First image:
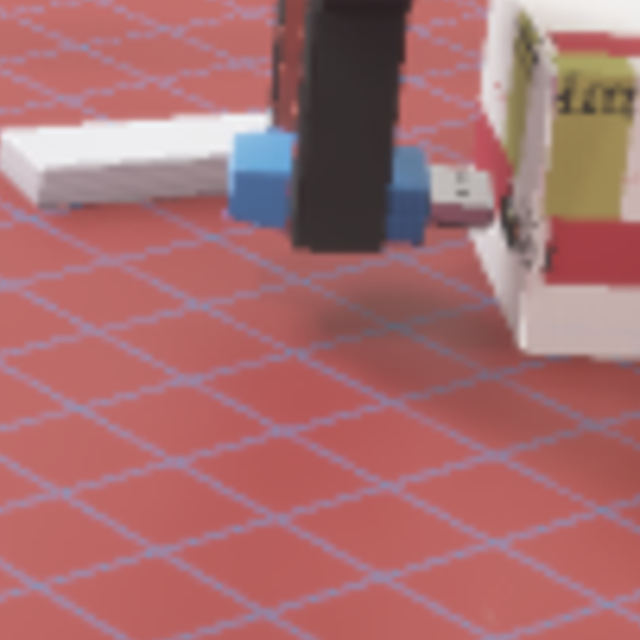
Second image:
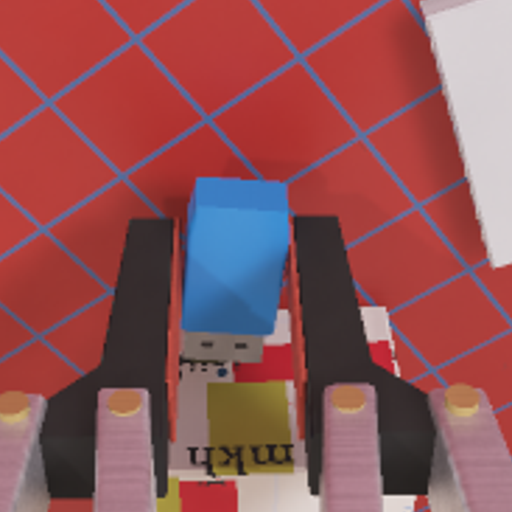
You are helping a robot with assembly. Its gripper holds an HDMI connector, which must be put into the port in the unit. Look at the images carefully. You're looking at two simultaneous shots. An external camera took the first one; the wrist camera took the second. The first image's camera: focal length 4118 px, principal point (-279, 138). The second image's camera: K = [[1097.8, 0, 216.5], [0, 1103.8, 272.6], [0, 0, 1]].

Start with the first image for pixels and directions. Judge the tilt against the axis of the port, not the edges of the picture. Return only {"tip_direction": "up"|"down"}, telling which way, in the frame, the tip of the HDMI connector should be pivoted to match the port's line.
{"tip_direction": "up"}
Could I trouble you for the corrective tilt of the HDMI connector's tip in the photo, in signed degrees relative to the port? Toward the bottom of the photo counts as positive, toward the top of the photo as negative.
-4°
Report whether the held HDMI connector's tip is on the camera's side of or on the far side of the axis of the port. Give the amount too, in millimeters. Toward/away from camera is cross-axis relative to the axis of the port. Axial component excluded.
camera's side, 1.0 mm
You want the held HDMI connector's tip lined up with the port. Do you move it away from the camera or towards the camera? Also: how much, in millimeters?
away, 1.0 mm
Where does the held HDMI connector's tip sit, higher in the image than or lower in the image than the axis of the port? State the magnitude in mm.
higher, 3.0 mm
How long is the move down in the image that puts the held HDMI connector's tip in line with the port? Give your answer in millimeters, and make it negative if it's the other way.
3.0
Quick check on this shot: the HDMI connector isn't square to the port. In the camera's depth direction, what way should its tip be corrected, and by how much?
Away from the camera, 5°
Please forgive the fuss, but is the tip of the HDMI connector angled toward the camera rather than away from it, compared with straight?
Yes
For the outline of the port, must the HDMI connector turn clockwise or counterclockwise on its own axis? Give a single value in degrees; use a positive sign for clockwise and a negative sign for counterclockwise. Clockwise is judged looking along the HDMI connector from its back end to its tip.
-1
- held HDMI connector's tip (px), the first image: (490, 204)
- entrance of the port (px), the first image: (509, 226)
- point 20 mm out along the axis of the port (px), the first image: (366, 219)
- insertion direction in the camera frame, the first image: [1.00, 0.05, 0.00]
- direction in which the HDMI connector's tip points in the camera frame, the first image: [0.99, 0.11, -0.09]
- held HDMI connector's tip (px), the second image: (222, 353)
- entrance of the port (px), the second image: (221, 352)
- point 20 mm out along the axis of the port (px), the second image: (219, 269)
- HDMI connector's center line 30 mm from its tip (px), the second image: (238, 224)
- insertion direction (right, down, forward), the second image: [0.02, 0.77, 0.64]
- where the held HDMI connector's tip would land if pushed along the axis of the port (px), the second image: (222, 364)
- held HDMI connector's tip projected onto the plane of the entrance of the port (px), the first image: (511, 205)
